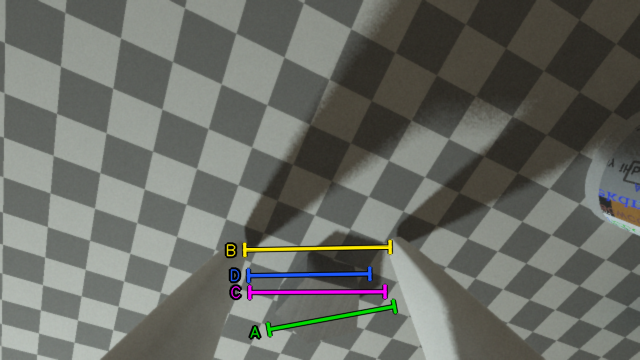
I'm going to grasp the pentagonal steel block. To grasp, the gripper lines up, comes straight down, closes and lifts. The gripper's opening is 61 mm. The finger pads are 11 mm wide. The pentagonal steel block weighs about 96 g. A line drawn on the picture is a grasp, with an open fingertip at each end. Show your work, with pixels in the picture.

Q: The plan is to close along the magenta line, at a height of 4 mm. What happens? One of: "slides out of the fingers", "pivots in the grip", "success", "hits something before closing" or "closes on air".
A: Open fingertips: [249, 292] and [385, 291]
Way in: clear.
The fingers overlap it by 10 mm from their tips.
Width at the pads: 33 mm
Once gripped, the pads press on it head-on.
Weight: about 96 g
Center of mass: [320, 298], 1 mm horizontally from the middle of where it's gripped
The pads can hold that.
Answer: success
